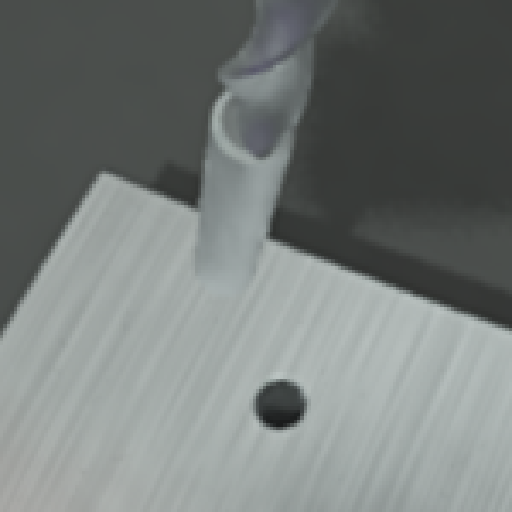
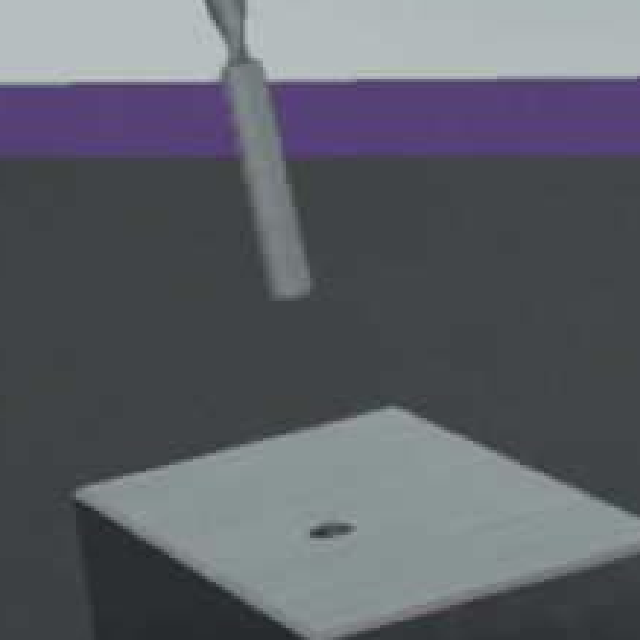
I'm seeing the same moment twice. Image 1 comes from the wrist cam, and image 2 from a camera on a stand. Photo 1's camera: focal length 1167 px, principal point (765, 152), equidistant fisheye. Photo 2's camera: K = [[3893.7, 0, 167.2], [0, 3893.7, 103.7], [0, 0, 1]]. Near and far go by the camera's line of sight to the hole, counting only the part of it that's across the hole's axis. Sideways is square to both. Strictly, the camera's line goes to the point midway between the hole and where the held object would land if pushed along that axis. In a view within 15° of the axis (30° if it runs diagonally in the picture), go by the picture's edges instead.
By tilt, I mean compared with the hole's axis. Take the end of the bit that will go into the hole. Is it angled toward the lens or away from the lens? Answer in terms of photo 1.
Away from the lens
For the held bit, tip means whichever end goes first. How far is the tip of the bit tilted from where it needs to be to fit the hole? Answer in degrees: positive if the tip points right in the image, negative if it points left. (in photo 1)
-10°
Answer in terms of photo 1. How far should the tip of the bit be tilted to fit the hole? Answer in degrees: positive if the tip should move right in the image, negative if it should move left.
+10°
